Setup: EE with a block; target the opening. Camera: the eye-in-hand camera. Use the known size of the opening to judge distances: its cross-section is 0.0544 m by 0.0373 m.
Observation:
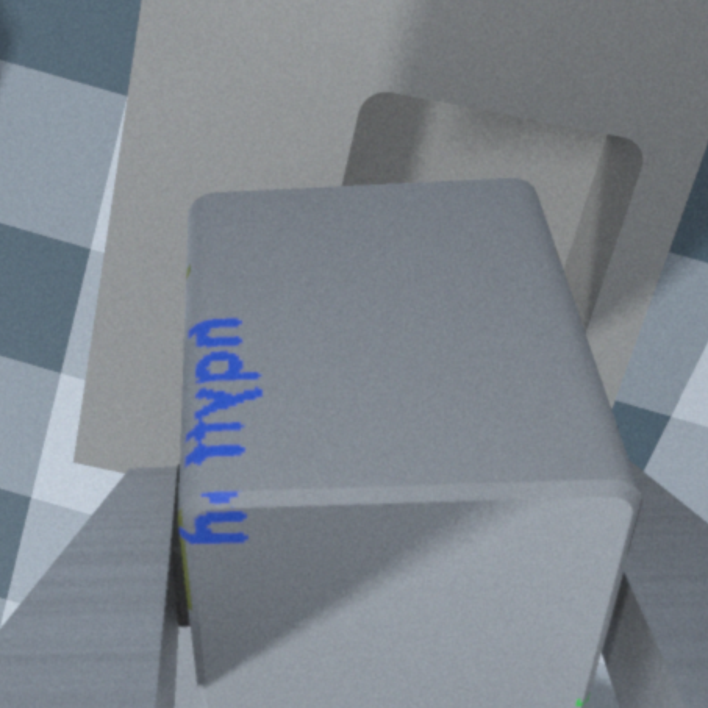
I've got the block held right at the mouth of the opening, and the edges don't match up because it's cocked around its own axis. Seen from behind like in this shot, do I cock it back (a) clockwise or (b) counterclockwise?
a

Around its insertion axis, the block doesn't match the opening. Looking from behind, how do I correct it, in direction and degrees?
Clockwise by 12°

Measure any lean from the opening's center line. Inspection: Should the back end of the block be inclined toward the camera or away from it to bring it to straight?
The back end should be inclined 19° toward the camera.

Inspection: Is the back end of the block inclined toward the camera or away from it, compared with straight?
The back end is inclined 19° away from the camera.

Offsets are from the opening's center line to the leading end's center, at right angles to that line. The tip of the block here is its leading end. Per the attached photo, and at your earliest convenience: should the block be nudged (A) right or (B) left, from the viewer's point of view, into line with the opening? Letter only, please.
A

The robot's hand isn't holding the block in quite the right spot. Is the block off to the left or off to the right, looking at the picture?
It's off to the left.

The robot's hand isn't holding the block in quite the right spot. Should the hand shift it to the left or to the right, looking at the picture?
It should shift it to the right.

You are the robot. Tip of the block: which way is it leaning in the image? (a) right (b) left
b

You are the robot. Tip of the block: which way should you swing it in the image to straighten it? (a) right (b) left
a

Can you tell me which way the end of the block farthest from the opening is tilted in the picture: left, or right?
Right

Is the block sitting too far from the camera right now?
No

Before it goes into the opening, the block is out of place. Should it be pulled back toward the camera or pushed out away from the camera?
Pushed out
